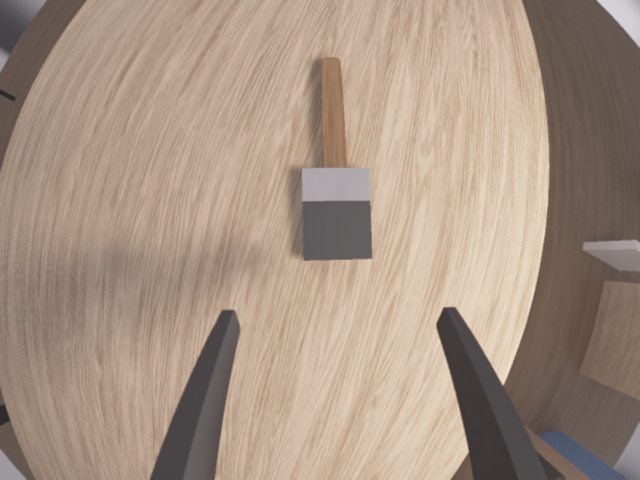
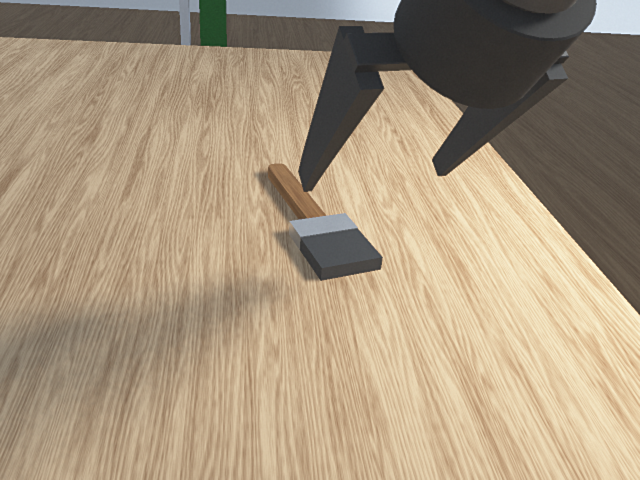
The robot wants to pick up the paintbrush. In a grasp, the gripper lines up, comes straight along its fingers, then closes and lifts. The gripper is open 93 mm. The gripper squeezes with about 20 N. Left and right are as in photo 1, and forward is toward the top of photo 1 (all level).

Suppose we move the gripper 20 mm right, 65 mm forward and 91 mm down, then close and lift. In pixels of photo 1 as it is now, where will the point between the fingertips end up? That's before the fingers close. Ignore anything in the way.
[356, 206]

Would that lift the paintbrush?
Yes.

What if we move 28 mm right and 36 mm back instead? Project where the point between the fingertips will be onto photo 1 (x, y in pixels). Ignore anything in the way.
[397, 386]

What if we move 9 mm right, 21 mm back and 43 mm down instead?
[350, 334]

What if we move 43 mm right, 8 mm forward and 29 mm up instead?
[466, 312]

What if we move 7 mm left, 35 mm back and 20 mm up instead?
[326, 412]
